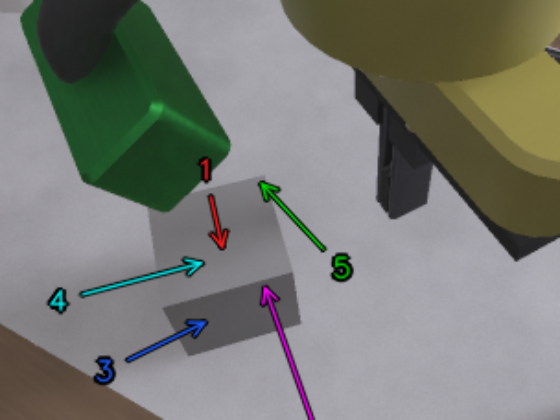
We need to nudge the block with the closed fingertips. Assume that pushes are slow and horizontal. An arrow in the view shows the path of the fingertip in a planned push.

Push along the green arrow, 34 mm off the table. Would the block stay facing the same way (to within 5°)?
No.
